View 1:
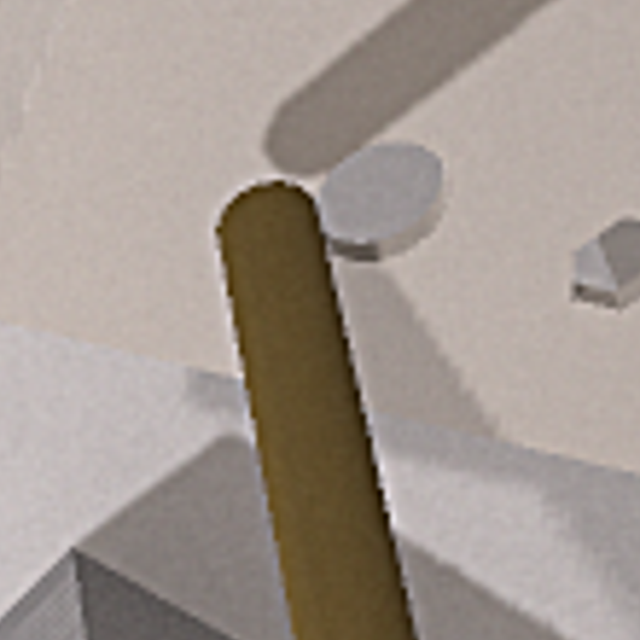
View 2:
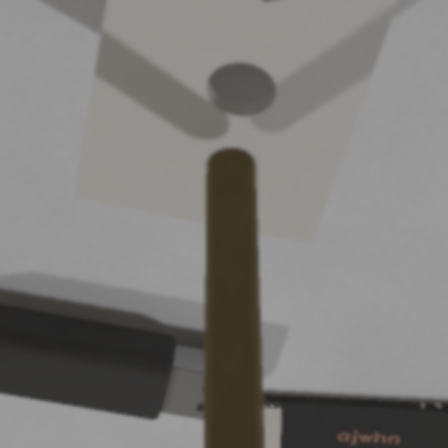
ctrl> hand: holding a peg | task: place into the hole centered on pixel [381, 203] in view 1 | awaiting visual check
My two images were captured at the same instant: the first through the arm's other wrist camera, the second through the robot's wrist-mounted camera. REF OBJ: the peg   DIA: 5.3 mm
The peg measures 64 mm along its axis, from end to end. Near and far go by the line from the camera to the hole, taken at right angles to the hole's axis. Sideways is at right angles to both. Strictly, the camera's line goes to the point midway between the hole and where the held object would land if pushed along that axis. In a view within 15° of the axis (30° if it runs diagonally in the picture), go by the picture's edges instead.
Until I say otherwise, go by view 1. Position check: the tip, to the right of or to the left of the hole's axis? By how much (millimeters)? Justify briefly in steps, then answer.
Tip at (267, 223), hole at (381, 203)
Gap along the axis ≈ 4.0 mm
Pushed straight in, it lands at (256, 183)
Its miss has a component of 114.3 px to the left
Scale that way ≈ 19.47 px/mm
Offset = 114.3 / 19.47 = 5.9 mm
So: Left, 5.9 mm
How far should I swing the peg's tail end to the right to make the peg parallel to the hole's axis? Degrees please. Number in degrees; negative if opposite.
2
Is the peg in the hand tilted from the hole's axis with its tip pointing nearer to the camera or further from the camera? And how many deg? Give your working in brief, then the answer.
If it were straight, the peg would be seen about 34° from end-on
It's seen about 38° from end-on
Its tail end leans 38 - 34 = 4° further from the camera, so its tip points nearer to the camera
So: Nearer, 4°
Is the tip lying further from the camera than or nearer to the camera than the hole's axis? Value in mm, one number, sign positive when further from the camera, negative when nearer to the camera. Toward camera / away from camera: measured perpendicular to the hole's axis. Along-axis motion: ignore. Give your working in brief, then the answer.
View 1: tip at (267, 223), hole at (381, 203)
View 2: tip at (231, 165), hole at (241, 89)
Let g be the gap along the axis, d the offset away from view 1's camera, and s the offset to the right in view 1
s ≈ -5.9 mm
In view 1 it looks -1.3 mm out along the axis: 0.56 g + 0.83 d + 0.03 s = -1.3
In view 2 it looks 8.1 mm out along the axis: 0.65 g - 0.43 d - 0.63 s = 8.1
Solving: g = 4.0 mm, d = -4.1 mm
So: -4.1
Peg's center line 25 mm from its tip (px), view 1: (335, 550)
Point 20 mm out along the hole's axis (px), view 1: (452, 420)
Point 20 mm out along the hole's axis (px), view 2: (225, 229)
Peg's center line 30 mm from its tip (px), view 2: (233, 397)
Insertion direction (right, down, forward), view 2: [0.05, -0.67, 0.74]
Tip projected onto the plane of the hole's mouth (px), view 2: (234, 139)
